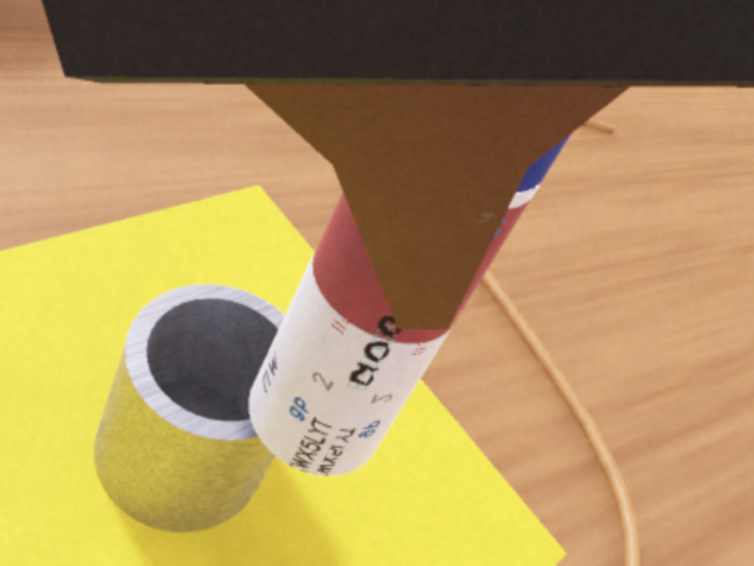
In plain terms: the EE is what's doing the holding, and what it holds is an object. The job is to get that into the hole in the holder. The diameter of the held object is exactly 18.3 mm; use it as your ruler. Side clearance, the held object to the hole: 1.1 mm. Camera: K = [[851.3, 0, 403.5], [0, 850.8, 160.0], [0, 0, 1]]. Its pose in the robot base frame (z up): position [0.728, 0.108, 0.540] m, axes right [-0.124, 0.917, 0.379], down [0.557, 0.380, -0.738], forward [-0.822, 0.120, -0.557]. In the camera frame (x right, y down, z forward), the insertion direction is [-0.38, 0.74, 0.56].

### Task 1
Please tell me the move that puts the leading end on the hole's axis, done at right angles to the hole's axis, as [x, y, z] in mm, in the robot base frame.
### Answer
[-5.3, -14.2, 0.0]
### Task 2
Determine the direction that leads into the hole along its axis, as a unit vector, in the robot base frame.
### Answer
[0.00, 0.00, -1.00]
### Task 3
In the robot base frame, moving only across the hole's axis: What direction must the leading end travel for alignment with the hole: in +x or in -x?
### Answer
-x
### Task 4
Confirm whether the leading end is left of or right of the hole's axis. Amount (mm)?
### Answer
Right, 14.7 mm
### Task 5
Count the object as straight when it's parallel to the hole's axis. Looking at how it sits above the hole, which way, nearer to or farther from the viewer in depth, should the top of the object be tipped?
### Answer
Toward the viewer
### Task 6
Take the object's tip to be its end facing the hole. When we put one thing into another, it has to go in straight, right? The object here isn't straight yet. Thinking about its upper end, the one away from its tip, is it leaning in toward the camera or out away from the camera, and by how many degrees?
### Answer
Out away from the camera, 2 degrees.
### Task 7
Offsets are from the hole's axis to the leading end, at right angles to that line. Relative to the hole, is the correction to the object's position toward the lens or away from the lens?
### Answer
Away from the lens
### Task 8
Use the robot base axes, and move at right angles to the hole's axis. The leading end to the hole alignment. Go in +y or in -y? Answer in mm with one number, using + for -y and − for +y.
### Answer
14.2
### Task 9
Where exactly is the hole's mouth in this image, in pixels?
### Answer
[222, 356]
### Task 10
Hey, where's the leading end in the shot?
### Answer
[315, 415]
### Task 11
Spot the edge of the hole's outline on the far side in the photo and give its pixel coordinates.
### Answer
[250, 307]
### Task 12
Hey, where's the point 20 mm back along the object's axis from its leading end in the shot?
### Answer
[369, 314]
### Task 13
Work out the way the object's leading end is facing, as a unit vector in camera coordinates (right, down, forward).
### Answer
[-0.38, 0.76, 0.52]
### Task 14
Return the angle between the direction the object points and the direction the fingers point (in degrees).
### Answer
23°
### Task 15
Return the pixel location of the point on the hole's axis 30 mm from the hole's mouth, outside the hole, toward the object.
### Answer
[289, 199]
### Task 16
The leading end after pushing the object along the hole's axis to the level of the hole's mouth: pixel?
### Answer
[311, 423]
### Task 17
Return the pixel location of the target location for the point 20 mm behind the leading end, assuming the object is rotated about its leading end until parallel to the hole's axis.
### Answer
[369, 319]
